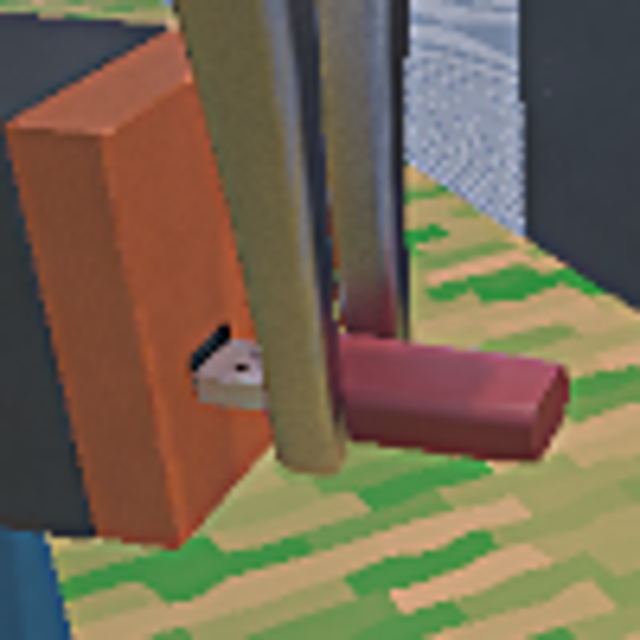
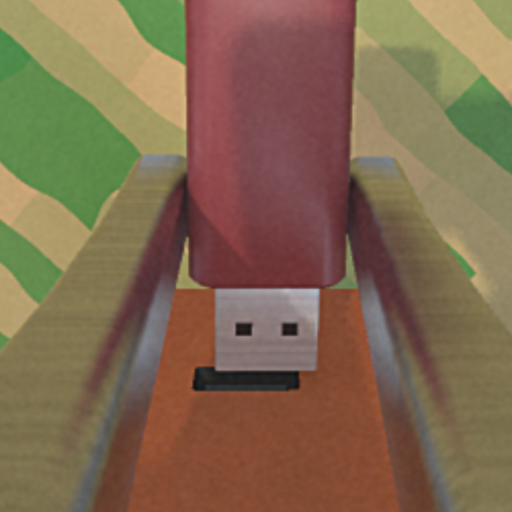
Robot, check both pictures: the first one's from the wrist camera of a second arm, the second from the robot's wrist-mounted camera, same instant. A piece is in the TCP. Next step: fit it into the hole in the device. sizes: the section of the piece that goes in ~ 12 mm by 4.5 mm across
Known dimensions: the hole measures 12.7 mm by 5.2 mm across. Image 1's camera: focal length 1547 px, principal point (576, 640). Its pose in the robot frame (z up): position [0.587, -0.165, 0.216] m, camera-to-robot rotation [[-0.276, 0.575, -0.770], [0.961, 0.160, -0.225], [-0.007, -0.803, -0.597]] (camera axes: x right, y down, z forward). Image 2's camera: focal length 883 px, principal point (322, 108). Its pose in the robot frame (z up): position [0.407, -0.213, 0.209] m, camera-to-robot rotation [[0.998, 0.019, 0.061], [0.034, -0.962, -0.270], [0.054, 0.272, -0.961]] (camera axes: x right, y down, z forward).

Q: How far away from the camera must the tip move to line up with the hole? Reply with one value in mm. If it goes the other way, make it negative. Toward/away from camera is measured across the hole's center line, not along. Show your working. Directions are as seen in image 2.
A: Image 2: tip at (266, 361), hole at (246, 378)
Image 1: tip at (213, 370), hole at (210, 354)
Let g be the gap along the axis, d the offset away from image 2's camera, and s the offset to the right in image 2
s ≈ 2.4 mm
In image 2 it looks 1.9 mm out along the axis: 0.84 g + 0.54 d - 0.01 s = 1.9
In image 1 it looks 2.2 mm across the axis (down is positive): 0.87 d + 0.49 s = 2.2
Solving: g = 1.5 mm, d = 1.2 mm
Answer: -1.2
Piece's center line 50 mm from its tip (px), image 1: (547, 413)
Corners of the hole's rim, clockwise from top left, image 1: (187, 356), (227, 319), (232, 351), (193, 390)
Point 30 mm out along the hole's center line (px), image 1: (405, 378)
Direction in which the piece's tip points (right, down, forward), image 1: [-0.96, -0.16, 0.22]
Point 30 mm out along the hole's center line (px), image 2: (248, 139)
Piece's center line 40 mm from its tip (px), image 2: (270, 35)
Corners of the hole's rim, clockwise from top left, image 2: (195, 366), (298, 366), (300, 390), (191, 391)
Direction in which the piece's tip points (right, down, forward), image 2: [-0.03, 0.96, 0.27]
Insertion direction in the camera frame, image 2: [-0.03, 0.96, 0.27]
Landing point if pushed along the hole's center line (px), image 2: (266, 372)
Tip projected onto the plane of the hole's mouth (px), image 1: (204, 368)
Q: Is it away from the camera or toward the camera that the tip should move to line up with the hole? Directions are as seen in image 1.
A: Away
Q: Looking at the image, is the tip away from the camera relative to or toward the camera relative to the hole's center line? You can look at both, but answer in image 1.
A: Toward
